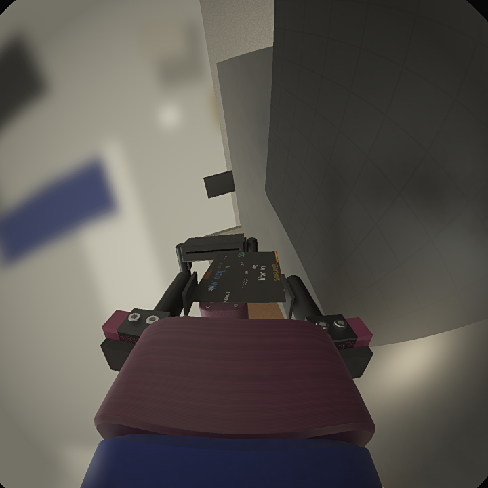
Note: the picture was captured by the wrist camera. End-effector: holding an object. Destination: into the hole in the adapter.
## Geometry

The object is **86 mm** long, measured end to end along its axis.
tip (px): [247, 252]
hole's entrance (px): [212, 251]
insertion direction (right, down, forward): [0.00, -0.29, 0.96]
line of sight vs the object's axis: 18.6°
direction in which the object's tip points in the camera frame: [0.10, -0.29, 0.95]
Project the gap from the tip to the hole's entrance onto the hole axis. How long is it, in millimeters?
Unclear at this size: about 5 to 27 mm. A closer look would settle it.
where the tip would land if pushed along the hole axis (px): [246, 247]
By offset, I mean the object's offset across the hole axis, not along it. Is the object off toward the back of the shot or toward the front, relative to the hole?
Toward the front
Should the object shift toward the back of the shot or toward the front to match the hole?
Toward the back
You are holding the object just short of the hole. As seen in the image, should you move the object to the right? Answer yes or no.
No
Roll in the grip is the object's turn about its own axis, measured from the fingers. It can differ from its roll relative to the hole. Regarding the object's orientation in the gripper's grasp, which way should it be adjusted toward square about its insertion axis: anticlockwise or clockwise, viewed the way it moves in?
Clockwise
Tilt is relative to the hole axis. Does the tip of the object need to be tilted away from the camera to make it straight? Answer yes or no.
yes
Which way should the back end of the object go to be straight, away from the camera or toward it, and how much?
Toward the camera, 1.6 degrees.
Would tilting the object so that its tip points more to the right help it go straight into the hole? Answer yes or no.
no
